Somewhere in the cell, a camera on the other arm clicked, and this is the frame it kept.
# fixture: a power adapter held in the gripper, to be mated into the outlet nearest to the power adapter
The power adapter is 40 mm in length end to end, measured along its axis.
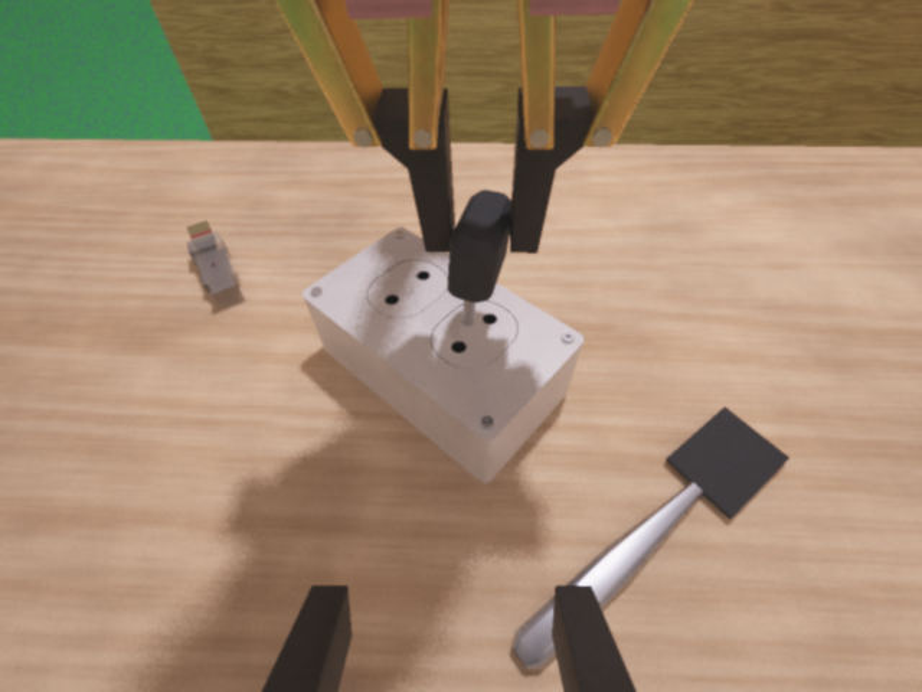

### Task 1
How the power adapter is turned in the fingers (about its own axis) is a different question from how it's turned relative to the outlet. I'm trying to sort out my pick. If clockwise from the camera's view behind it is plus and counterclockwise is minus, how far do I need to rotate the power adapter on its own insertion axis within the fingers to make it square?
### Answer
-11.6°
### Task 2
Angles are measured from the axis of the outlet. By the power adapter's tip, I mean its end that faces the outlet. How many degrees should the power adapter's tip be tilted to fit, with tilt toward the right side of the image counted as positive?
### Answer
4.3°
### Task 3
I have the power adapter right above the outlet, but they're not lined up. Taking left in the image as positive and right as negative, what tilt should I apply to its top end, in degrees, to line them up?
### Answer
4.3°
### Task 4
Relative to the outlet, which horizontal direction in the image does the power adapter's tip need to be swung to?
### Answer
Right
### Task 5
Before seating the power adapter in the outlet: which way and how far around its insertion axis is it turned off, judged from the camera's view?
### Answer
counterclockwise 26.6°
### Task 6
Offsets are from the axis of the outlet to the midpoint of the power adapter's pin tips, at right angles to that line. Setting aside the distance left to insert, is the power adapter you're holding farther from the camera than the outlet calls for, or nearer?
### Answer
Farther
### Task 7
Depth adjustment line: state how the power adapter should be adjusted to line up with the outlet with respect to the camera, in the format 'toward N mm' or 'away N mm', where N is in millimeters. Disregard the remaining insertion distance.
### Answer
toward 2.0 mm
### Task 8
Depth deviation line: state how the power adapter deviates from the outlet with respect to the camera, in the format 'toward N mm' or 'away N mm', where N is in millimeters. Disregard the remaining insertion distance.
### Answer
away 2.0 mm
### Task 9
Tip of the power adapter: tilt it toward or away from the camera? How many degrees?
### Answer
Away, 5.3°
